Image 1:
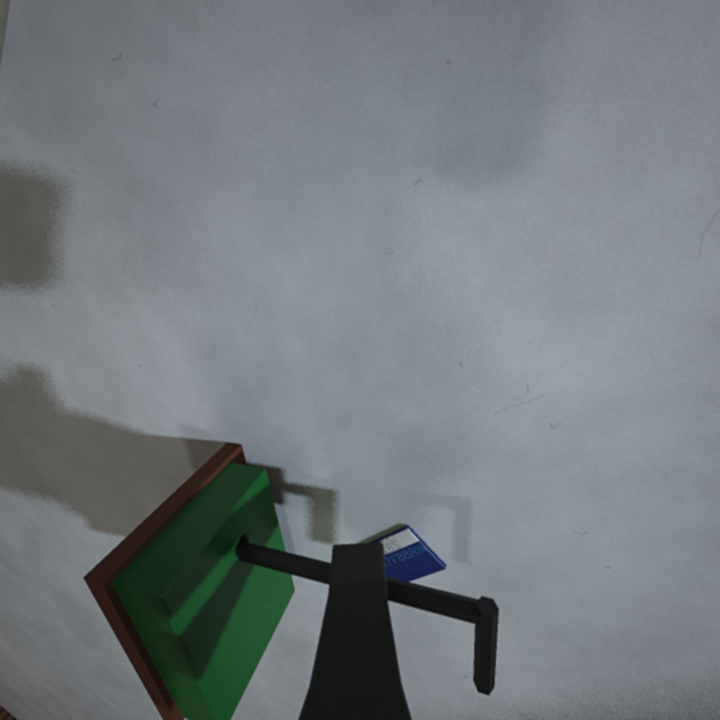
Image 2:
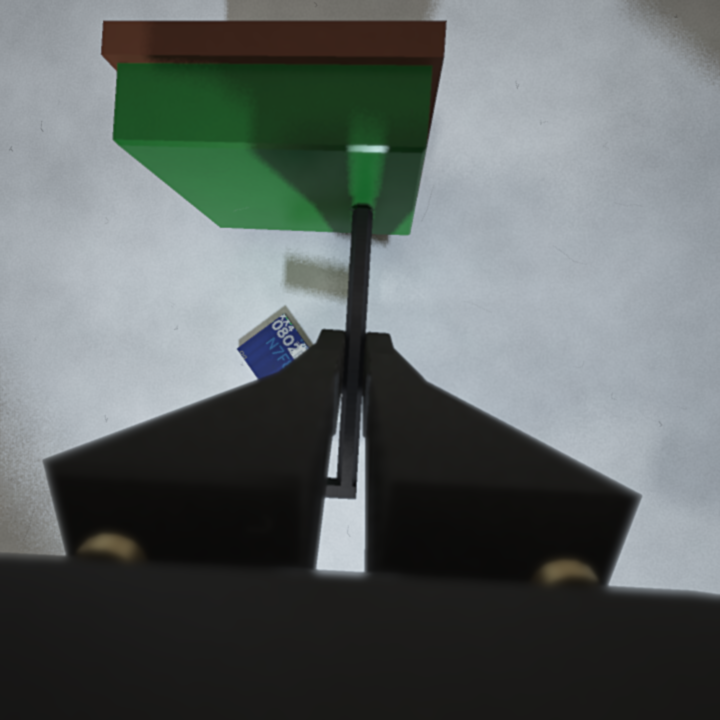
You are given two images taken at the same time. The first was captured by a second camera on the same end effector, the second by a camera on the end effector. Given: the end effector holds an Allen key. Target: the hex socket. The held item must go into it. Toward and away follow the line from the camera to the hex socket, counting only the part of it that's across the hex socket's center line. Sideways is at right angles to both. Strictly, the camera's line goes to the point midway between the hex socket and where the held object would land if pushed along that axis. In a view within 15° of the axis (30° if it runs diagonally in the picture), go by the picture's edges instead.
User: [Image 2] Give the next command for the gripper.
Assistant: Roll the Allen key 5° counterclockwise, as seen from its tail end. Move the Allen key 3.3 mm away from the camera. Then guide it straight in.
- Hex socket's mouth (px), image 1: [243, 543]
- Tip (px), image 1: [241, 550]
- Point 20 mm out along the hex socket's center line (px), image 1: [291, 555]
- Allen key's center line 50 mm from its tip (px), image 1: [373, 585]
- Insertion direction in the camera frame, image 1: [-0.94, -0.04, 0.33]
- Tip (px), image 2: [362, 210]
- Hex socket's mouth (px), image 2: [361, 209]
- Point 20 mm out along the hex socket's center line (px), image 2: [357, 274]
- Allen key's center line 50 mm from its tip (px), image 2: [352, 376]
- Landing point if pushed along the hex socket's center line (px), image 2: [363, 205]
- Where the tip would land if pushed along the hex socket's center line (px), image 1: [237, 549]
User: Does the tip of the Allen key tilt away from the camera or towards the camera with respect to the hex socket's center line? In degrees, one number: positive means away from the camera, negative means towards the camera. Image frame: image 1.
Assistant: 1
